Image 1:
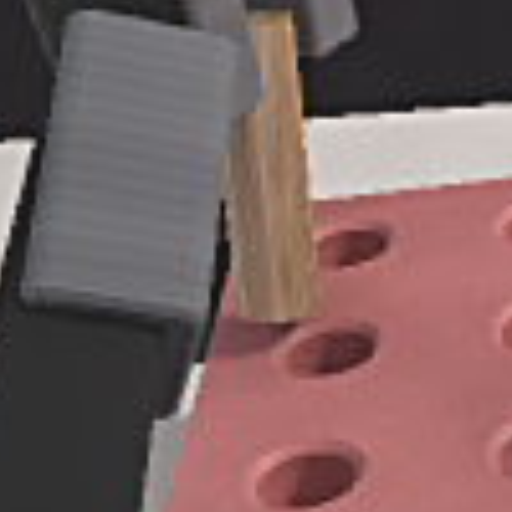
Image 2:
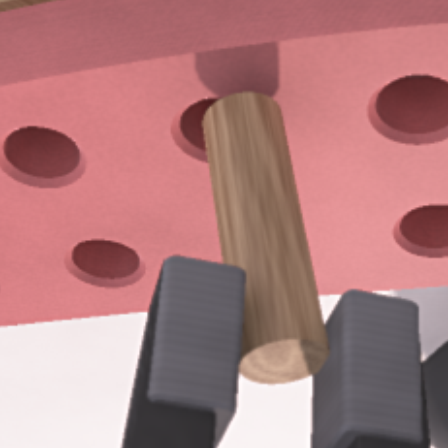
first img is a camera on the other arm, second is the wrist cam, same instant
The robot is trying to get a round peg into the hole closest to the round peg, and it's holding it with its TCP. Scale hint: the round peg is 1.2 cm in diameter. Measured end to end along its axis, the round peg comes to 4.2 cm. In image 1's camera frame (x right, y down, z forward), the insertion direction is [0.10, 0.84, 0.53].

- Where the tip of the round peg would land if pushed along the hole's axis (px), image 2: [244, 100]
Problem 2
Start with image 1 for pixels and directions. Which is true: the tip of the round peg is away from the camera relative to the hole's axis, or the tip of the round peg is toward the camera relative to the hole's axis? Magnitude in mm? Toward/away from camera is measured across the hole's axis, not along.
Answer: Away, 6.7 mm
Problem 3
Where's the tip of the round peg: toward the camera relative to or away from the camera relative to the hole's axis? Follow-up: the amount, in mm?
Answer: Away, 6.7 mm
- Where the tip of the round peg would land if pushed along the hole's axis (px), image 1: [286, 332]
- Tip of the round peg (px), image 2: [242, 119]
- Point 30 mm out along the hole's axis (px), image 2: [203, 289]
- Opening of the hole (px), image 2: [220, 132]
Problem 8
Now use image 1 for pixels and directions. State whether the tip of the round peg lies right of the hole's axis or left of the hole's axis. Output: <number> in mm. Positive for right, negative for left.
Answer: -5.2
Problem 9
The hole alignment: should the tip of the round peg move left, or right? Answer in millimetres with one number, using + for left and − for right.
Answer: -5.2
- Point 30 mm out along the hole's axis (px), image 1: [283, 157]
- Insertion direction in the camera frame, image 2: [0.00, -0.89, 0.45]
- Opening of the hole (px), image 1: [326, 347]
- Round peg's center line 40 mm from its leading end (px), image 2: [282, 350]
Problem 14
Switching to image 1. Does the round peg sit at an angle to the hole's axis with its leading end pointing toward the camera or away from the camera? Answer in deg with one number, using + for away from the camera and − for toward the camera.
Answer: -10
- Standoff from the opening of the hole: 4.1 mm
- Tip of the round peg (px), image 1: [280, 308]
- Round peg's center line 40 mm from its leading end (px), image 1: [249, 31]
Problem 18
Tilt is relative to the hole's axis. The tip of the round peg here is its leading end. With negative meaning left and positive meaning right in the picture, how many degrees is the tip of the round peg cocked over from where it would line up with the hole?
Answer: -6°
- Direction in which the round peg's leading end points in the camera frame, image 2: [-0.19, -0.89, 0.40]
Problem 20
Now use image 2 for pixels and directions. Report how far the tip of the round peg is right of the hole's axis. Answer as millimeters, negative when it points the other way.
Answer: +3.2
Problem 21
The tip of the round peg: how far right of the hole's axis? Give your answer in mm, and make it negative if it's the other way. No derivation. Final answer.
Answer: +3.2
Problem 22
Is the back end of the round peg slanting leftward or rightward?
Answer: It slants rightward.
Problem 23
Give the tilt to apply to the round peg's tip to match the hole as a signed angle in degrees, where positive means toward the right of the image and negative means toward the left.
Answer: +11°
